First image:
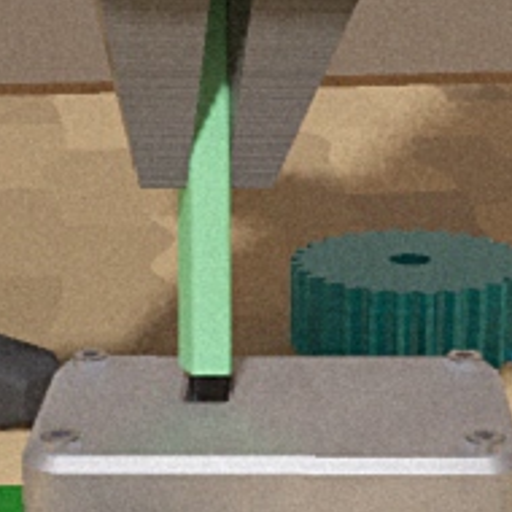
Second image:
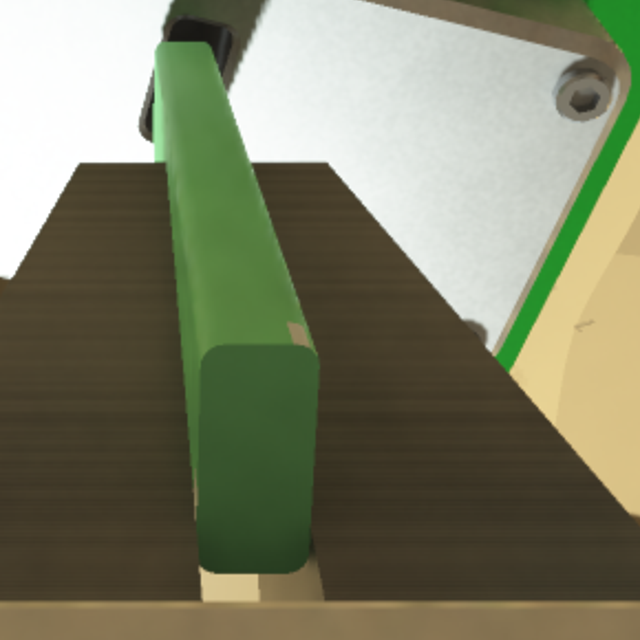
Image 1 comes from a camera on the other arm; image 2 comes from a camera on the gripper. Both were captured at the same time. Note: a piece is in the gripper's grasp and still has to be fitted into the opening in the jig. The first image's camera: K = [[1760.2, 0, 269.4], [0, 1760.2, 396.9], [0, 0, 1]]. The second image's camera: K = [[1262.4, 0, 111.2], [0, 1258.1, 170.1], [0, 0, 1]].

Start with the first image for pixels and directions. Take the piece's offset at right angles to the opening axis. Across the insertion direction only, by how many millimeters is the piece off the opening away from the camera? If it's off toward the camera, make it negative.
-1 mm
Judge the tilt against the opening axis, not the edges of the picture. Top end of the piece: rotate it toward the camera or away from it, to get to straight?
Toward
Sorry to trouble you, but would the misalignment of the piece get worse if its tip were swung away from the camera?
No
